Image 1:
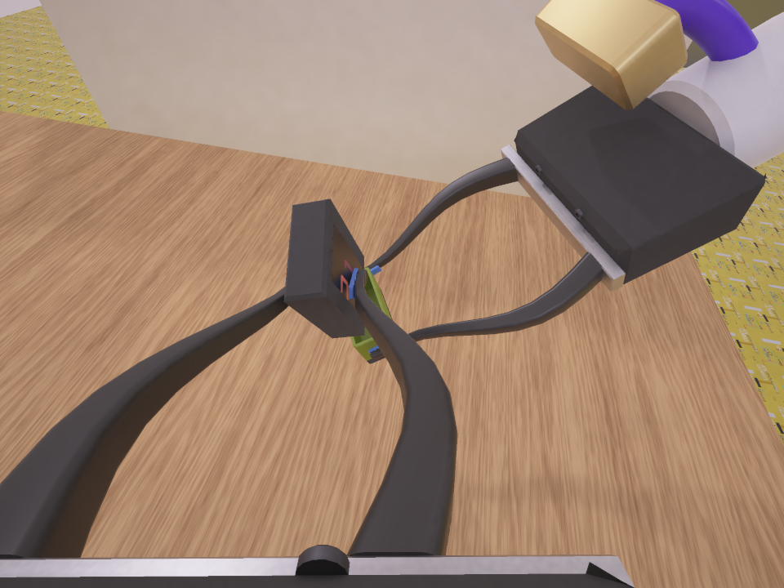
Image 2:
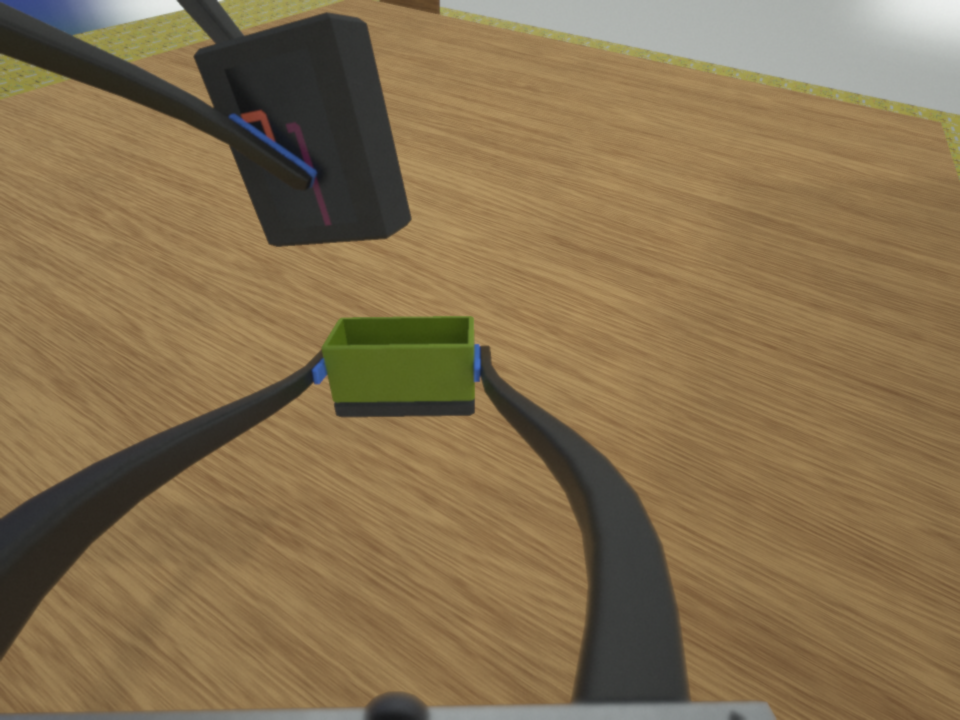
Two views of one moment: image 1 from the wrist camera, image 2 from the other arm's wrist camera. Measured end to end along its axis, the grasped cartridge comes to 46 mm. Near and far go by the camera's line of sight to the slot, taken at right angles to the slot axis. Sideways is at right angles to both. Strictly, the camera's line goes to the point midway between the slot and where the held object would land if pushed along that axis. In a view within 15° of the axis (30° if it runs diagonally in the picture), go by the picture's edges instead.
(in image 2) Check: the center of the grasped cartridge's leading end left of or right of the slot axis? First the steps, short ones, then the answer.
Leading end at (341, 236), slot at (402, 330)
Gap along the axis ≈ 29.7 mm
Pushed straight in, it lands at (357, 332)
Its miss has a component of 44.7 px left
Scale that way ≈ 3.28 px/mm
Offset = 44.7 / 3.28 = 13.6 mm
Answer: Left
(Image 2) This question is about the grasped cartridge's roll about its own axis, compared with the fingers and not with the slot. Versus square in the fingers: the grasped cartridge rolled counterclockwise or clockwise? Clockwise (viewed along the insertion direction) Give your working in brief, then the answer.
Across its leading end, its midline runs from (290, 240) to (397, 232)
Square in the fingers, that would run from (291, 239) to (396, 232)
So it's rolled about 2° counterclockwise
Answer: Counterclockwise
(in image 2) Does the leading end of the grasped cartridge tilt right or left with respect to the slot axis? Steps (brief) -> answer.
Leading end at (341, 236)
30 mm back along its center line: (302, 114)
If it were straight, that would be at (320, 112)
The difference has a component of 18.4 px left
At about 4.31 px/mm, that's 18.4 / 4.31 = 4.3 mm
Its tail end leans asin(4.3 / 30) = 8° that way, so its leading end points right
Answer: Right
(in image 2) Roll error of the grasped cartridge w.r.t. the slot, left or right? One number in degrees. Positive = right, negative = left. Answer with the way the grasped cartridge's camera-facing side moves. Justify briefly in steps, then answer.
Across its leading end, its midline runs from (290, 240) to (397, 232)
Matched to the slot, that would run from (280, 246) to (403, 226)
So it's rolled about 18° left
Answer: -18
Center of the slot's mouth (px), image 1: (361, 304)
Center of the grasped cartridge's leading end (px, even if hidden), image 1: (349, 297)
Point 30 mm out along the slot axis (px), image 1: (340, 274)
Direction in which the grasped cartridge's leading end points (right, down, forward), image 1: [0.21, 0.38, 0.90]
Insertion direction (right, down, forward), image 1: [0.26, 0.50, 0.83]
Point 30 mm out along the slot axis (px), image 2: (391, 234)
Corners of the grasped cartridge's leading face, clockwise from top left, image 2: (276, 247), (303, 234), (407, 225), (386, 239)
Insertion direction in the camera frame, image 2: [0.01, 0.86, 0.51]
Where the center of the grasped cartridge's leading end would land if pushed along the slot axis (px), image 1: (369, 325)
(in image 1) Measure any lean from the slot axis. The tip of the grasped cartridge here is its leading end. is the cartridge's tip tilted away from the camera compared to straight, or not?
yes
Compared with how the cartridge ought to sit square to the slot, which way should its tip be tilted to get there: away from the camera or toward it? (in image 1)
Toward it
